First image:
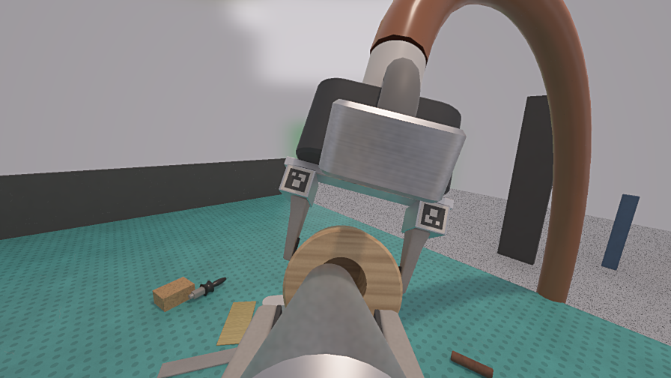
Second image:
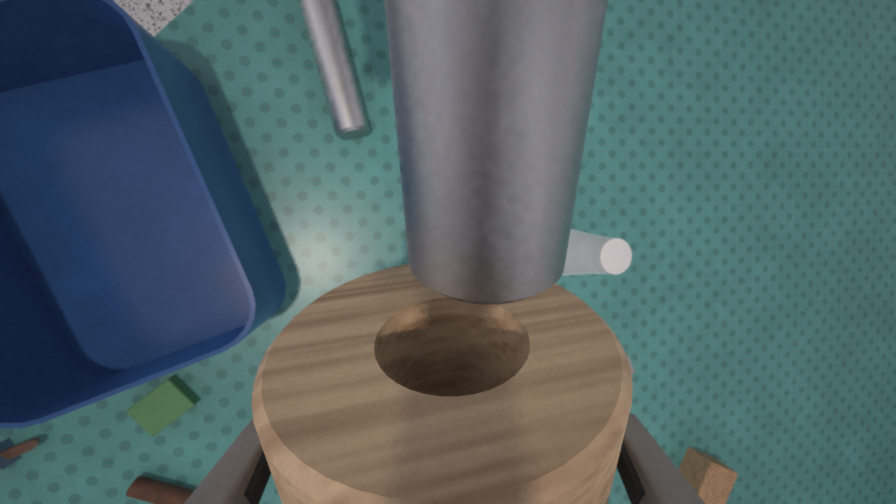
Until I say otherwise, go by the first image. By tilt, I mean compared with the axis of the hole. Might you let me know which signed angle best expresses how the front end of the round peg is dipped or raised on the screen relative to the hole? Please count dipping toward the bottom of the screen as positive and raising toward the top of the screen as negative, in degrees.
+6°
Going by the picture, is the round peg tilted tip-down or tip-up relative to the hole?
tip-down
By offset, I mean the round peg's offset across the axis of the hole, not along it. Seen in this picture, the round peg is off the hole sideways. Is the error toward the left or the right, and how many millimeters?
Toward the left, 5.7 mm
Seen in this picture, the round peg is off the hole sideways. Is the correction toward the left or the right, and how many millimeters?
Toward the right, 5.7 mm
